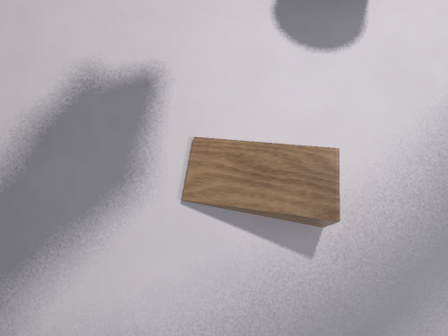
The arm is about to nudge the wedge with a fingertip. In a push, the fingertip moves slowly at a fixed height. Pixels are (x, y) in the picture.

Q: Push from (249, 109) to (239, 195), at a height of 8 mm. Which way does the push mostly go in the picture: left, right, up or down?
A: down

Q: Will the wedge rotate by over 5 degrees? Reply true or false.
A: true
